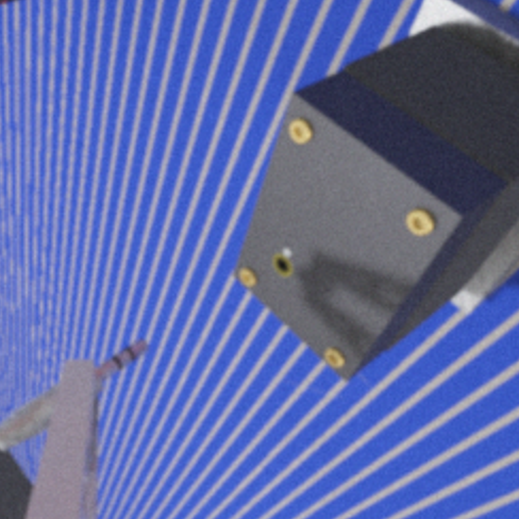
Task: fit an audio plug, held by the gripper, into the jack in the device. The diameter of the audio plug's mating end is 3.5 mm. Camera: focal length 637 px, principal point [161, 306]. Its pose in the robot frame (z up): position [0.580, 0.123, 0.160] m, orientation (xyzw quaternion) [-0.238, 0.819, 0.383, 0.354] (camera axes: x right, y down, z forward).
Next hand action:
Shift the audio plug 1.5 mm toward the bottom of the picture and 3.3 mm toward the viewer. Then push it straight in.

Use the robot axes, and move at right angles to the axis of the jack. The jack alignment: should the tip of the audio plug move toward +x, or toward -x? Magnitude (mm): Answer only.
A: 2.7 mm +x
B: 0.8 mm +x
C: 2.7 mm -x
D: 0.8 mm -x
C

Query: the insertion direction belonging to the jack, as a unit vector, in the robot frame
[0.00, 0.00, -1.00]

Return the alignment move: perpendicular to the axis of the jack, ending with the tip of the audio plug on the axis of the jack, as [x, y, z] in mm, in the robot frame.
[-2.7, -2.4, 0.0]

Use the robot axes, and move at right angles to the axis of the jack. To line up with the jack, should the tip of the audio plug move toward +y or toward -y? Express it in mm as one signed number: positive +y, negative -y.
-2.4

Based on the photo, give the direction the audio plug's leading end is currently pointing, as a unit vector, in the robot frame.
[0.01, -0.02, -1.00]

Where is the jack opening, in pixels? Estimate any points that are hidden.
[282, 265]

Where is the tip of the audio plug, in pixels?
[145, 344]

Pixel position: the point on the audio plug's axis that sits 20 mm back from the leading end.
[71, 393]

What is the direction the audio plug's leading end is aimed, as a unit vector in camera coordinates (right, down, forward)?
[0.76, -0.48, 0.45]

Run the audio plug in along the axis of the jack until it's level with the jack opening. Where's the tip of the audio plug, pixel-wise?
[272, 264]

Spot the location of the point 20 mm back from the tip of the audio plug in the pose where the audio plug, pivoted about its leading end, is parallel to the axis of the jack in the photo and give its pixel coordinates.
[70, 391]
